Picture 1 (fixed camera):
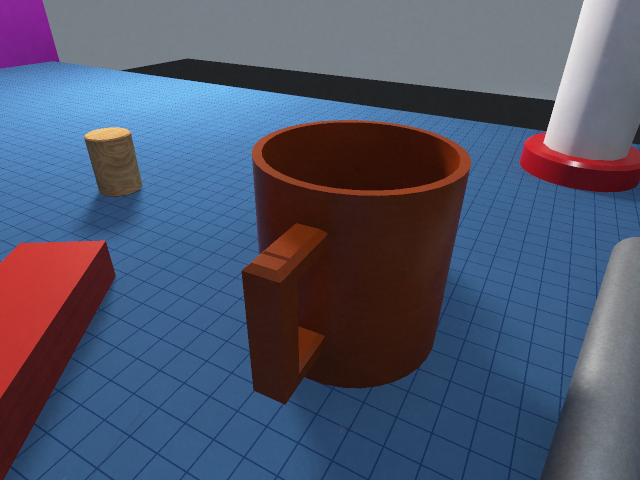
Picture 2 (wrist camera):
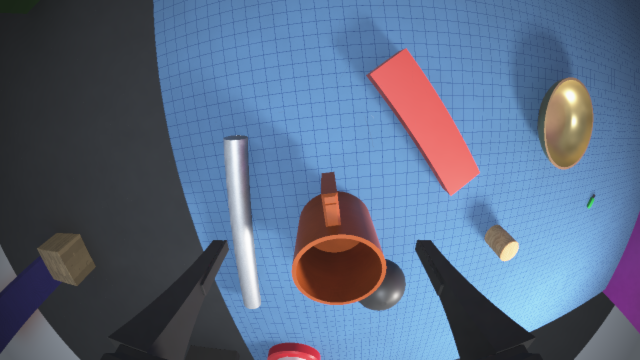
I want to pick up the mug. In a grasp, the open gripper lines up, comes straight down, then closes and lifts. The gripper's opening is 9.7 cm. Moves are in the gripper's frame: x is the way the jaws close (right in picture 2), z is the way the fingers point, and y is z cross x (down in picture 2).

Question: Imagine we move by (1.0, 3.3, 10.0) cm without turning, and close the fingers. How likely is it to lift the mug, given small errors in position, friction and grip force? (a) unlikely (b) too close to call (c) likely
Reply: c
